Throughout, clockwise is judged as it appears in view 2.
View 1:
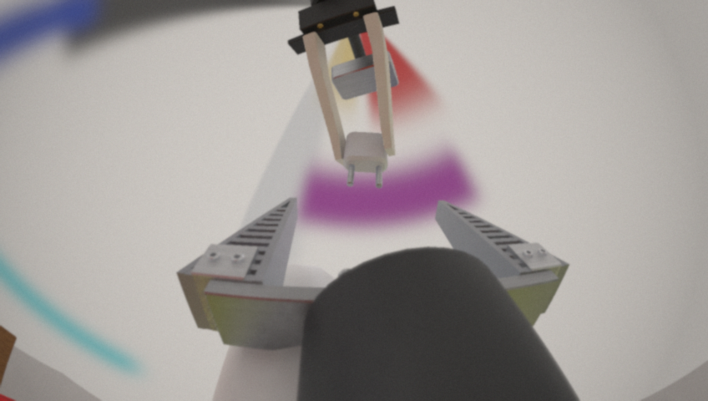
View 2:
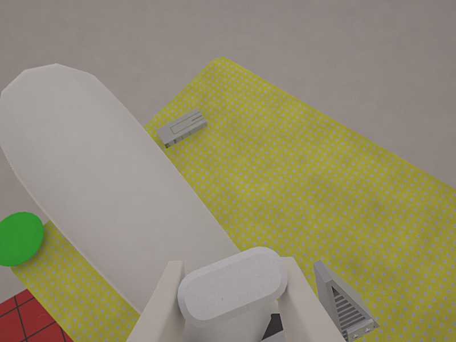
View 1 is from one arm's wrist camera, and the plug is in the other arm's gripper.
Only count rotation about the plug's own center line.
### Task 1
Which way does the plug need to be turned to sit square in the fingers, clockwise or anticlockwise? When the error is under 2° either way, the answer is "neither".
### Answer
Clockwise
